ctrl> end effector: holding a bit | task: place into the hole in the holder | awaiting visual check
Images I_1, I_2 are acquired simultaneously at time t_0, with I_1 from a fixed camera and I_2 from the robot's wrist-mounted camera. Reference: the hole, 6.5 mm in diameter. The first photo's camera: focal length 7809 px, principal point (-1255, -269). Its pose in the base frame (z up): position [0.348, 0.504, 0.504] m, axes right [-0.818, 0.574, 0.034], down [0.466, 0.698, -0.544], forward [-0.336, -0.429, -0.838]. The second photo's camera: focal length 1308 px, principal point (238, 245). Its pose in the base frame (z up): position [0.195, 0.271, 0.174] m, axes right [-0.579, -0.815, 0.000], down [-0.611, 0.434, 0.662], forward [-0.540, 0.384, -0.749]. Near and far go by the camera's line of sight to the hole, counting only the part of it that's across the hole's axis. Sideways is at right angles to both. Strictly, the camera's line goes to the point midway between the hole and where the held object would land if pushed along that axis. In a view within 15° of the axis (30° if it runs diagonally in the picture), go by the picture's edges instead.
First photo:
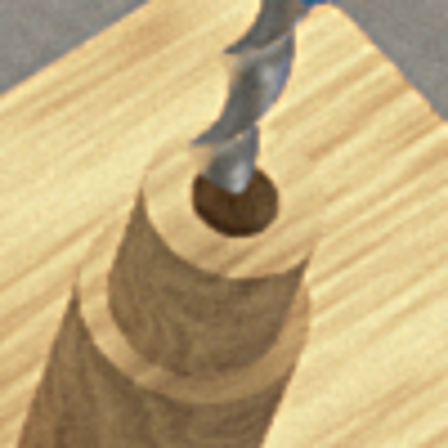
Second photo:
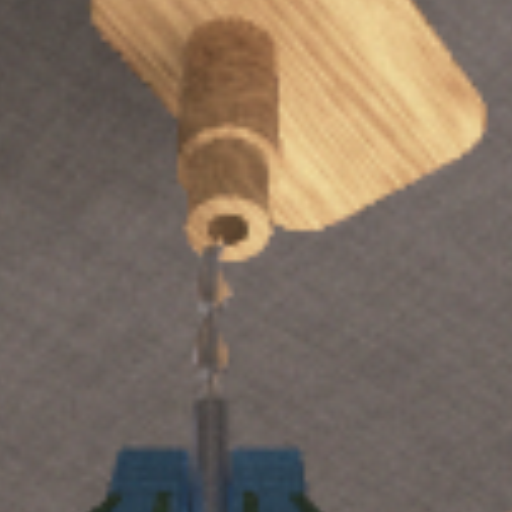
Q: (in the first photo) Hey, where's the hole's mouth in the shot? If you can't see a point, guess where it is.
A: (235, 198)
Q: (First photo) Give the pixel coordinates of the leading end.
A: (216, 167)
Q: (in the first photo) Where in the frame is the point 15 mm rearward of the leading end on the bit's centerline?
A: (257, 59)
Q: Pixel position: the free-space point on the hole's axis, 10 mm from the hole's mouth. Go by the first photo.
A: (262, 128)
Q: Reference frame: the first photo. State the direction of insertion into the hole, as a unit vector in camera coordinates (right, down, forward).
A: [-0.03, 0.54, 0.84]
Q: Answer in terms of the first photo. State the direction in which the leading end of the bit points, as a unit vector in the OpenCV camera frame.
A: [-0.03, 0.55, 0.84]
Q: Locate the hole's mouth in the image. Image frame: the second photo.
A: (228, 229)
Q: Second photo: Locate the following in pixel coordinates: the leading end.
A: (213, 249)
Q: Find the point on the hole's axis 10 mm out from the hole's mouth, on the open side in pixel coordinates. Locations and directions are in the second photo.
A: (227, 274)
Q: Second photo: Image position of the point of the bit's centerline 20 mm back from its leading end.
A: (211, 347)
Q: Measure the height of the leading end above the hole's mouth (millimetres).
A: 7.9
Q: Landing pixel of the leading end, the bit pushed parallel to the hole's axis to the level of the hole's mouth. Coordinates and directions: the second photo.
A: (214, 214)
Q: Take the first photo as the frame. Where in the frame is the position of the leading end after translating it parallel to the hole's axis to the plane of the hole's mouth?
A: (194, 223)
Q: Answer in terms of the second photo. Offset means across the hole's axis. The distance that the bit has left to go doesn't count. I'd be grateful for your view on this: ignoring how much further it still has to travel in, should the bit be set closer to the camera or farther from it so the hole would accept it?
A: farther
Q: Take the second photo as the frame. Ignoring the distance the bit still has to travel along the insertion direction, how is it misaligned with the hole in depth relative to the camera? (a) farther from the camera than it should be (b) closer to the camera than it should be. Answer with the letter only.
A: b
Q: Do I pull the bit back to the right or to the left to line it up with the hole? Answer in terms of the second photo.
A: right
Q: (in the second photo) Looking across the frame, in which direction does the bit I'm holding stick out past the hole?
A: To the left.
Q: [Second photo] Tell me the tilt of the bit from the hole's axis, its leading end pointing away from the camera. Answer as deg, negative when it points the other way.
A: 0
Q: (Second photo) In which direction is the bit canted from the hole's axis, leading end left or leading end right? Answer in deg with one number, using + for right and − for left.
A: 0
